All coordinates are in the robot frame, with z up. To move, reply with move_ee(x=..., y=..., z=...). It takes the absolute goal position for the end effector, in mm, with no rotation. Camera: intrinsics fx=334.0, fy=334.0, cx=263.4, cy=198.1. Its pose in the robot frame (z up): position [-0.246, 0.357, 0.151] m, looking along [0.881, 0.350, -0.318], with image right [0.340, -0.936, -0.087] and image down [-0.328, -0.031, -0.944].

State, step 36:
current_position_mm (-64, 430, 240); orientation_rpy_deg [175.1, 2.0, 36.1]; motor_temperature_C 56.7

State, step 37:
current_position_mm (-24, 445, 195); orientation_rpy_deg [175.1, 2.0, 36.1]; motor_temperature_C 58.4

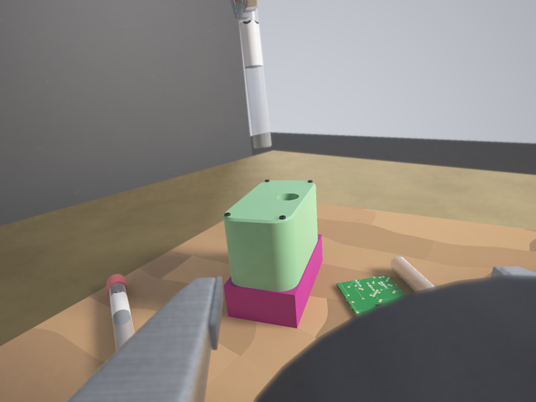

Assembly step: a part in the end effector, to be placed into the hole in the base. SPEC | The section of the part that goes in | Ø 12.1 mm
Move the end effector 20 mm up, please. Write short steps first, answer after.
Now at (-24, 445, 195)
Move by (0, 0, 20)
x: -24 + 0 = -24
y: 445 + 0 = 445
z: 195 + 20 = 215
Final answer: move_ee(x=-24, y=445, z=215)
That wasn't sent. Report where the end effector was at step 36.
(-64, 430, 240)
